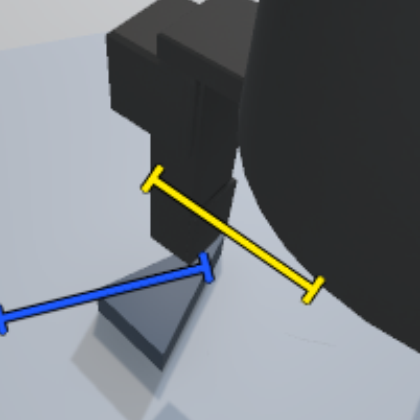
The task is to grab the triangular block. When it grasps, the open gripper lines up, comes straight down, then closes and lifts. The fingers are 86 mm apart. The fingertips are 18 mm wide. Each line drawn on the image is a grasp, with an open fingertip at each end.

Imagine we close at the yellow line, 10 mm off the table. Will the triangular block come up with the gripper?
Yes.
